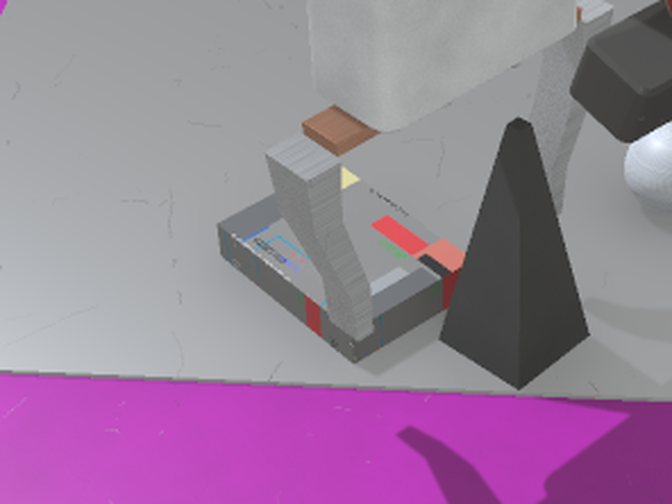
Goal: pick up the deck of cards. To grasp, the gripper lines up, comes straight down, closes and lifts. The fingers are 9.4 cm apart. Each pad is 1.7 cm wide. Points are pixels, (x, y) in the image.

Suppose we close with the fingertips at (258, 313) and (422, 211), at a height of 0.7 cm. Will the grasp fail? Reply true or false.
false
